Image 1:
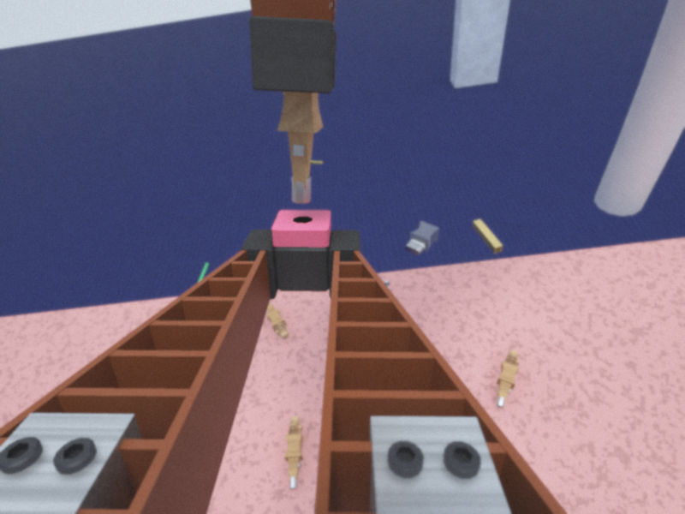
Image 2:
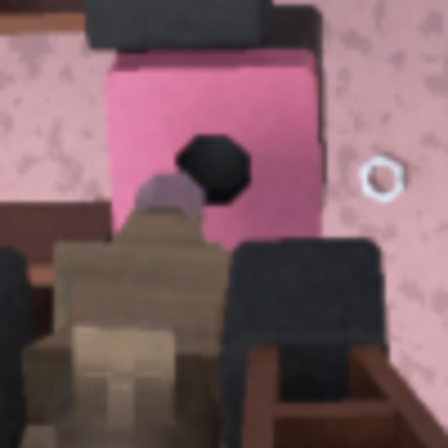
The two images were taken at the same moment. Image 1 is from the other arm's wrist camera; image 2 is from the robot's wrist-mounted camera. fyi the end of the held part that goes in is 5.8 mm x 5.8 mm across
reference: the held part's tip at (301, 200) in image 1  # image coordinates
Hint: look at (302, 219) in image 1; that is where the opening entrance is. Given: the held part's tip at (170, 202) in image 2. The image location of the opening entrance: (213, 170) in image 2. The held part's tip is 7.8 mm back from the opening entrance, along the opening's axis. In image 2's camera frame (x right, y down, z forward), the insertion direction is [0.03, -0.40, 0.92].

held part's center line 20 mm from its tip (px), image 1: (301, 137)
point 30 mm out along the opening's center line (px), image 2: (182, 295)
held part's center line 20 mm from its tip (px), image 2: (153, 299)
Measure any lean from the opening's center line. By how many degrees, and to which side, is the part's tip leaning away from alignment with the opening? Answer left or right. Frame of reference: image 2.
2 degrees, left
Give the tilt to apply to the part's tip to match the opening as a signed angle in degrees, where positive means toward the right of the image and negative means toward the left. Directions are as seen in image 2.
+2°
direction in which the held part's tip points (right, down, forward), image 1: [-0.04, 0.90, 0.43]
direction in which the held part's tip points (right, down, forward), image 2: [0.00, -0.44, 0.90]
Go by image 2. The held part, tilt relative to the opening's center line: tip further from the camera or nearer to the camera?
nearer
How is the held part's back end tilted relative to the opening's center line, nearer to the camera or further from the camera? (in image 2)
further
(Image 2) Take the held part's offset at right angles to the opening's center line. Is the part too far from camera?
Yes
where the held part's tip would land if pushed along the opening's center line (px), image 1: (302, 223)
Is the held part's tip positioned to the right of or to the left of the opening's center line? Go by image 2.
left
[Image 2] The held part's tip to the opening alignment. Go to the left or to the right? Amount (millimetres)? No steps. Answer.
3 mm right
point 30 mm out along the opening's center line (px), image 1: (298, 128)
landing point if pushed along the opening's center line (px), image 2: (178, 173)
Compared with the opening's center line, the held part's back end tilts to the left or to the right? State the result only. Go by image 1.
right
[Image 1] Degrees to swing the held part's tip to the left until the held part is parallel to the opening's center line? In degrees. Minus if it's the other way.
-3
